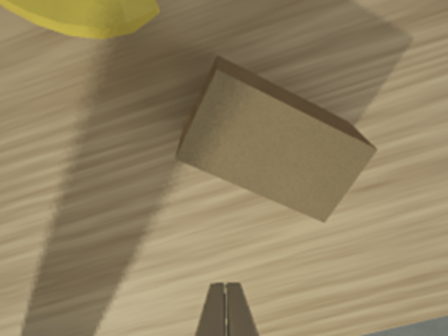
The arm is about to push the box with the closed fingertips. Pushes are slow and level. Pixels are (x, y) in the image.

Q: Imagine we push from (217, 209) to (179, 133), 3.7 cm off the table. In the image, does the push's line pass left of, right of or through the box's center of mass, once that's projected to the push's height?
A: Left of it

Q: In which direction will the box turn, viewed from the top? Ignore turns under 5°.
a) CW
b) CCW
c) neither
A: a
